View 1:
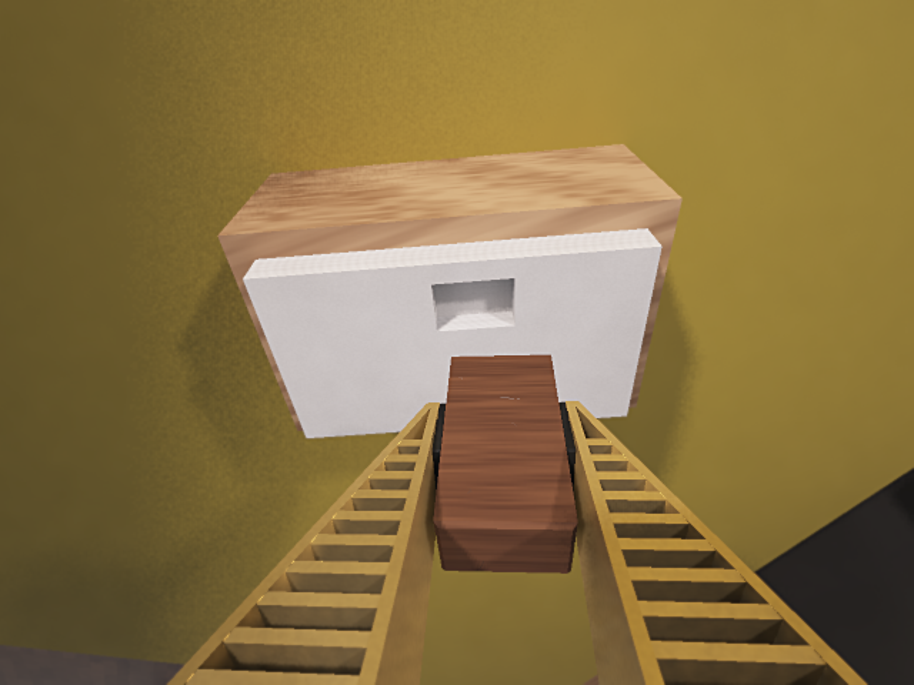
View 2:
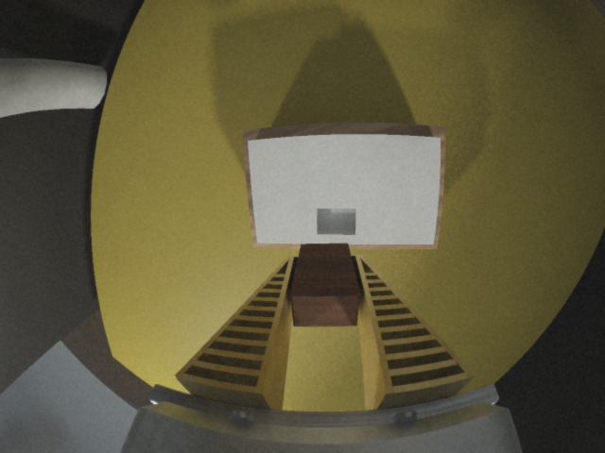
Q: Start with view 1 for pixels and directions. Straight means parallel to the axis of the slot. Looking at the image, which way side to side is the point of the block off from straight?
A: Right
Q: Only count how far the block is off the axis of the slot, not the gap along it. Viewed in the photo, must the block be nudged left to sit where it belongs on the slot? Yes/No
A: Yes
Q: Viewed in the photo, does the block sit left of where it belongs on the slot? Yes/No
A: No
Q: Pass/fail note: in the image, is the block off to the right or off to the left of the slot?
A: Off to the right
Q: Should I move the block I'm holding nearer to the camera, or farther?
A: I should move it farther.
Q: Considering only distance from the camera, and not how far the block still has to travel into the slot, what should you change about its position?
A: Move it farther from the camera
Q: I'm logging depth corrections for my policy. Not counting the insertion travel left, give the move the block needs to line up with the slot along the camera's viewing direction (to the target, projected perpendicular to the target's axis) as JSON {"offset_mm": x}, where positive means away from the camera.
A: {"offset_mm": 5.4}
